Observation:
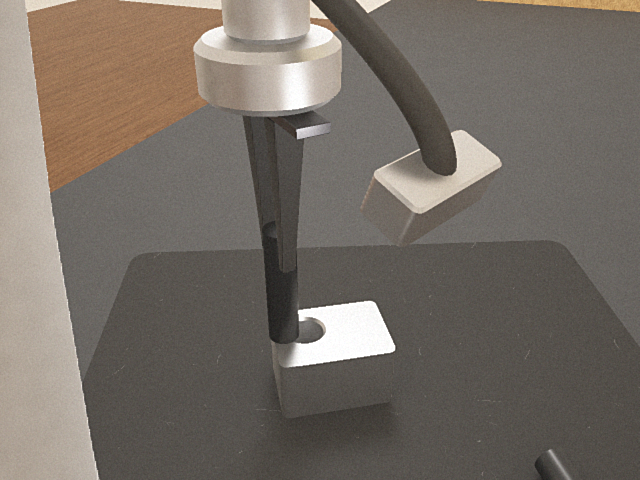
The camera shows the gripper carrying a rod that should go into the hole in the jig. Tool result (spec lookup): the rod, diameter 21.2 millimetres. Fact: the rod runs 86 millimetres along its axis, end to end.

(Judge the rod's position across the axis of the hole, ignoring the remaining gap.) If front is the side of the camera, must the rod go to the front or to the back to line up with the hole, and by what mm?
To the back, 6 mm.

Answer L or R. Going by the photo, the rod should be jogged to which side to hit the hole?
R

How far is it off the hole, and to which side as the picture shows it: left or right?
15 mm to the left

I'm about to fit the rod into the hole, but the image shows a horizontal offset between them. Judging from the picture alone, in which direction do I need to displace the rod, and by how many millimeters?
Right, 15 mm.
